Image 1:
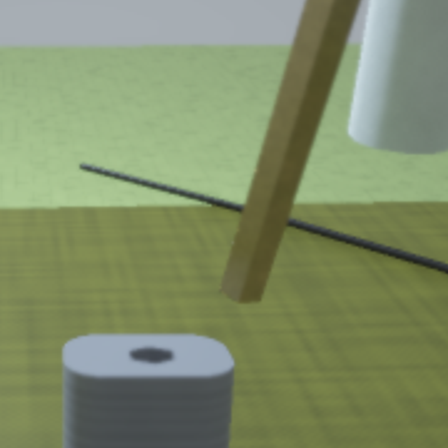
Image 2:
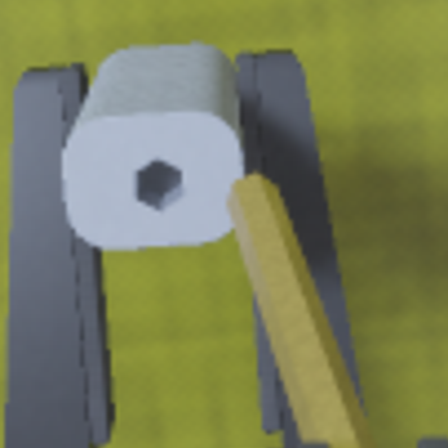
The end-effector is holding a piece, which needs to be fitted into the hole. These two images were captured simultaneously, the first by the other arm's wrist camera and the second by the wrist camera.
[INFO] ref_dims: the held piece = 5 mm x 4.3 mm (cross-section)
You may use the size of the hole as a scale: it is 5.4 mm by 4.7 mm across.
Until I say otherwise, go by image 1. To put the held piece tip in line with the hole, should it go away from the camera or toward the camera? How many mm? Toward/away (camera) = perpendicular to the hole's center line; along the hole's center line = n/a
Toward, 2 mm
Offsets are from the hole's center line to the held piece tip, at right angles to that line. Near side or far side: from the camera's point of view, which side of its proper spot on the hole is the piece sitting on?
Far side
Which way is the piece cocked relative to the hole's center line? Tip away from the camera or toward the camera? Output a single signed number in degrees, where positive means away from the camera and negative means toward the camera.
15
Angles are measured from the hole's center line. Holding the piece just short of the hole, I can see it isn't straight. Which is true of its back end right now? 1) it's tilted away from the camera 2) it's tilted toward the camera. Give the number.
2
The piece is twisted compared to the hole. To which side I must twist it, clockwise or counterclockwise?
Counterclockwise
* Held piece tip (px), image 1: (240, 292)
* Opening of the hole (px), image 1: (152, 355)
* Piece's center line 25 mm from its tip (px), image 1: (316, 52)
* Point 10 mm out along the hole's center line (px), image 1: (155, 262)
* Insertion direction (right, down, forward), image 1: [0.00, 0.95, 0.30]
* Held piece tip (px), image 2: (250, 194)
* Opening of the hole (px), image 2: (158, 185)
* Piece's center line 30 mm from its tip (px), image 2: (322, 397)
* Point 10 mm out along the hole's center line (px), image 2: (154, 213)
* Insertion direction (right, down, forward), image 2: [-0.01, -0.20, 0.98]
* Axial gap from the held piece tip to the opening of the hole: 7 mm
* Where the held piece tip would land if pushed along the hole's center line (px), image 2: (249, 176)
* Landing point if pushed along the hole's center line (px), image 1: (236, 354)
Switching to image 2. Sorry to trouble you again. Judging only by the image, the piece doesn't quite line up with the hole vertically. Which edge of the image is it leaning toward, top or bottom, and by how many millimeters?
Top, 1 mm
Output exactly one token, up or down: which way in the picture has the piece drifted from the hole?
up
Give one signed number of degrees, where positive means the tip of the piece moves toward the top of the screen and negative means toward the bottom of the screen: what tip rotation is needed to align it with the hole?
-16
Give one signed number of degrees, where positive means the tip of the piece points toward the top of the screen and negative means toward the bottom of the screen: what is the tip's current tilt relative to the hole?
16
